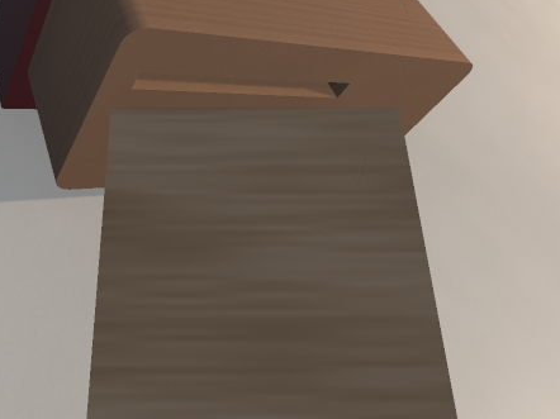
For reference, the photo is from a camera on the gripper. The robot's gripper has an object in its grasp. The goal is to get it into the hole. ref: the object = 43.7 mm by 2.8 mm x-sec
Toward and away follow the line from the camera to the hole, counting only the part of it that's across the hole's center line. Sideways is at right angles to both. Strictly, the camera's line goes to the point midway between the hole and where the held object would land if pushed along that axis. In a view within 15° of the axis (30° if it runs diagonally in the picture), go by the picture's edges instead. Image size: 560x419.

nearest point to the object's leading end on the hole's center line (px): (275, 128)

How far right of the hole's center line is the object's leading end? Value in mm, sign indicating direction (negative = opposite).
-1.7

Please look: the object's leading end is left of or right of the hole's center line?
left
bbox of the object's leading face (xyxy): [111, 107, 399, 116]
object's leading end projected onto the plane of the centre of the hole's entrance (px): (230, 67)

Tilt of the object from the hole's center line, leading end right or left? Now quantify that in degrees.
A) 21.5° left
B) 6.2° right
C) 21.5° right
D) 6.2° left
C
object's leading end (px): (254, 112)
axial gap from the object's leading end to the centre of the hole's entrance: 9.6 mm
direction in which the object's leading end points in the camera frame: [0.00, -0.88, 0.47]
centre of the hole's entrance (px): (252, 85)

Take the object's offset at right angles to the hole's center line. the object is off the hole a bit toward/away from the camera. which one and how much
toward, 7.8 mm

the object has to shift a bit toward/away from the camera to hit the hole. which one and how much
away, 7.8 mm

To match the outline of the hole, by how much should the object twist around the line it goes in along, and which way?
Clockwise, 28.1°.

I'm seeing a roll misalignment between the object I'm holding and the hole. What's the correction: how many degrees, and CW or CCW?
28.1° CW
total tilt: 21.5°
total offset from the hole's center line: 8.0 mm
